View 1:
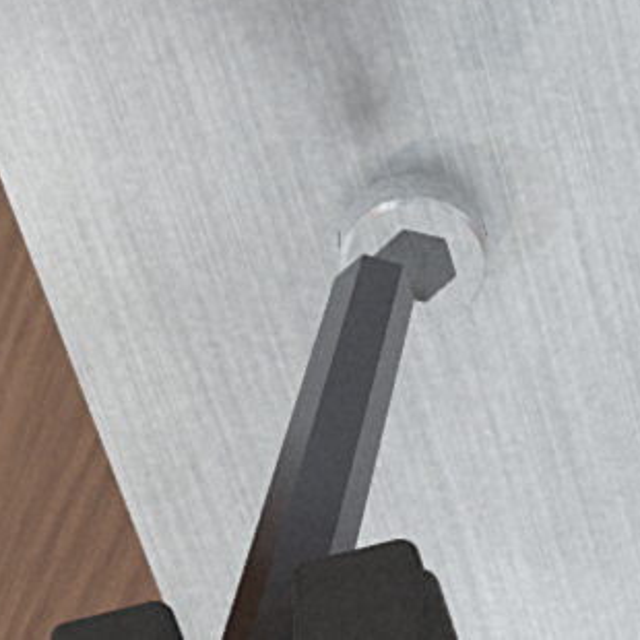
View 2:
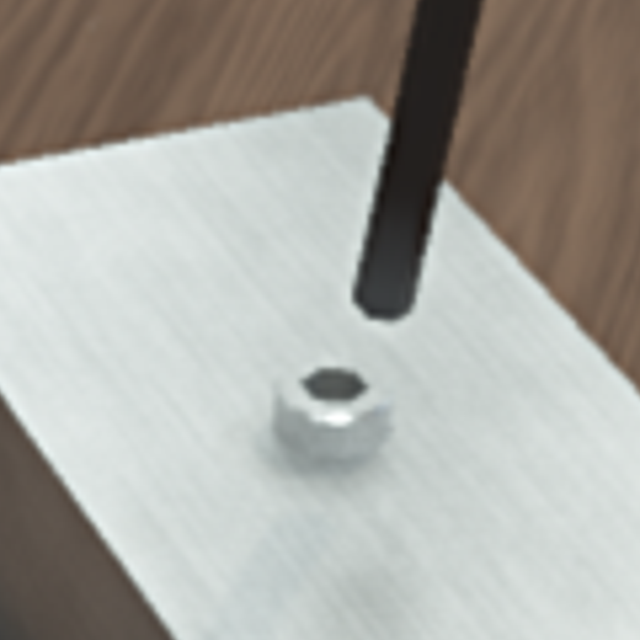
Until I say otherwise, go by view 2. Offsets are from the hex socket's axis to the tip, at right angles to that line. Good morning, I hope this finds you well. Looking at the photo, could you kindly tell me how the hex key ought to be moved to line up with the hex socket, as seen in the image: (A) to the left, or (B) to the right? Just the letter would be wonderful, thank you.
A
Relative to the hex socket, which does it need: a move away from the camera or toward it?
away
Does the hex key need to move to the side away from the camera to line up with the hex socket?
Yes
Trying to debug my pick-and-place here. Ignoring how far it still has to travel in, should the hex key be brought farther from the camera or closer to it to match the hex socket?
Farther
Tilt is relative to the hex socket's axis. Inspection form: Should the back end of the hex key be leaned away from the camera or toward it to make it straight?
The back end should be leaned 2° toward the camera.
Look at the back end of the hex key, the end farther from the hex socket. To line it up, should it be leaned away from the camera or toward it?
Toward it
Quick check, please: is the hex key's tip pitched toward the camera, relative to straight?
Yes
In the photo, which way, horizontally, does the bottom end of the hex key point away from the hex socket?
Left
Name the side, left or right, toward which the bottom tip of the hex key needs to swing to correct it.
right
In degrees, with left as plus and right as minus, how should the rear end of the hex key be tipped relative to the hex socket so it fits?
+9°
